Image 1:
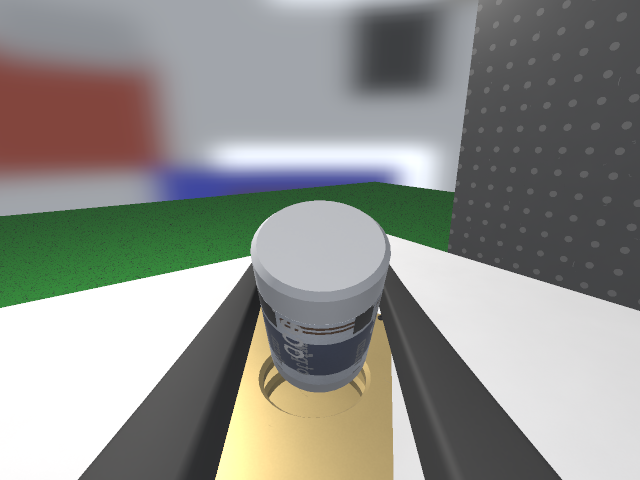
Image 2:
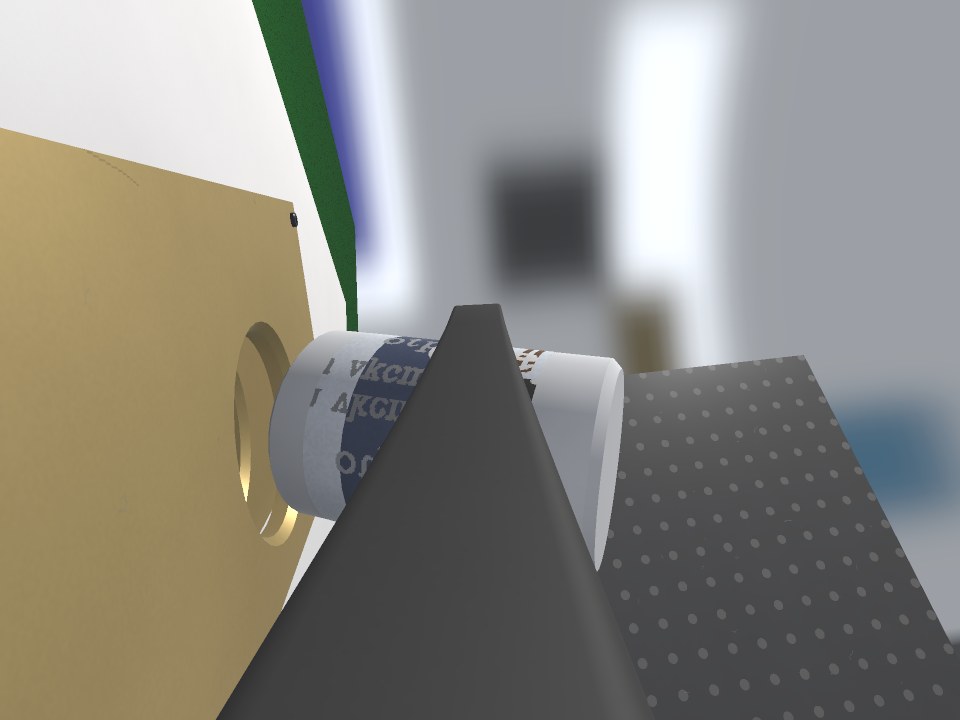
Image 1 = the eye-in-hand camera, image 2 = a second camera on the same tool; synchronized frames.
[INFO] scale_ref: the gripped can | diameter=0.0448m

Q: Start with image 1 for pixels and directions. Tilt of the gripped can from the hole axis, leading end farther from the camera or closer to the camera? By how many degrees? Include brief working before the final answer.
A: If it were straight, the gripped can would be seen about 55° from end-on
It's seen about 27° from end-on
Its rear end leans 55 - 27 = 28° closer to the camera, so its leading end points farther from the camera
=> Farther, 28 degrees

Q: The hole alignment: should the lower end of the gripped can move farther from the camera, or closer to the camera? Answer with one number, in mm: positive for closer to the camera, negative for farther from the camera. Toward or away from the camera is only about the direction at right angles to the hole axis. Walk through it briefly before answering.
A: Image 1: leading end at x=319, y=344, hole at x=314, y=372
Image 2: leading end at x=326, y=420, hole at x=274, y=430
Let g be the gap along the axis, d the offset away from image 1's camera, and s the offset to the right in image 1
s ≈ 2.0 mm
In image 1 it looks 11.9 mm out along the axis: 0.77 g + 0.64 d - 0.01 s = 11.9
In image 2 it looks 11.9 mm out along the axis: 0.96 g + 0.23 d + 0.14 s = 11.9
Solving: g = 10.7 mm, d = 5.7 mm
=> 5.7
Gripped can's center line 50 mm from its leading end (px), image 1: x=320, y=277
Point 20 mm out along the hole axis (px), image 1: x=314, y=334
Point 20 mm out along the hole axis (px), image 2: x=361, y=420
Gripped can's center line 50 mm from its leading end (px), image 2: x=522, y=452
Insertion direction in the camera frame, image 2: [-0.99, 0.10, -0.10]
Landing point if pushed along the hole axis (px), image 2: x=281, y=425
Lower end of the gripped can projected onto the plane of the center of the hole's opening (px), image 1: x=319, y=363
